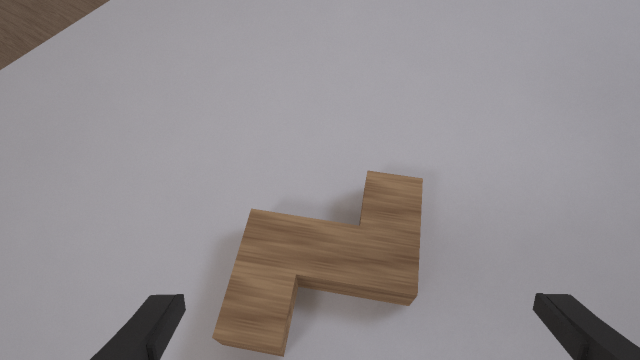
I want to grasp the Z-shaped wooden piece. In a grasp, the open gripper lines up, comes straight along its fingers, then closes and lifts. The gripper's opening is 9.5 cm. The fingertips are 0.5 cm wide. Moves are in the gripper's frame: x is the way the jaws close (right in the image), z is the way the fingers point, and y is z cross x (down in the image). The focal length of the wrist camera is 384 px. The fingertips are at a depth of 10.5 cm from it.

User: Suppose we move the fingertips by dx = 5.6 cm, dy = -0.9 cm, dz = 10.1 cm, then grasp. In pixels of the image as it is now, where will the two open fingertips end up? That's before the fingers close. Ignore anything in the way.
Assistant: (357, 165) and (542, 164)

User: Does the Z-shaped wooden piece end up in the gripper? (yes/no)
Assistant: no

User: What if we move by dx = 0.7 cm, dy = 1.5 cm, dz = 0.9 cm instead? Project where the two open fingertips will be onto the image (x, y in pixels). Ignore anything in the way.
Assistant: (221, 324) and (531, 324)

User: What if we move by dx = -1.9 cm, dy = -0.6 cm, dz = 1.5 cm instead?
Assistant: (138, 255) and (448, 254)

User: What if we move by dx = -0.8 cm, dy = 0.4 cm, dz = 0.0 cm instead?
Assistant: (160, 314) and (503, 313)

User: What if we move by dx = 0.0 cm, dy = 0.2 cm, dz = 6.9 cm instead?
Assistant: (237, 209) and (451, 208)

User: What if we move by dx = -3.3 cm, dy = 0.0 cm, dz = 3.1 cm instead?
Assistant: (122, 246) and (393, 245)

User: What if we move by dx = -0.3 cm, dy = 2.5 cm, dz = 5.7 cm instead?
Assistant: (228, 269) and (447, 268)

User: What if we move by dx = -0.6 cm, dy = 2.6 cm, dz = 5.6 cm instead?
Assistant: (220, 273) and (440, 272)
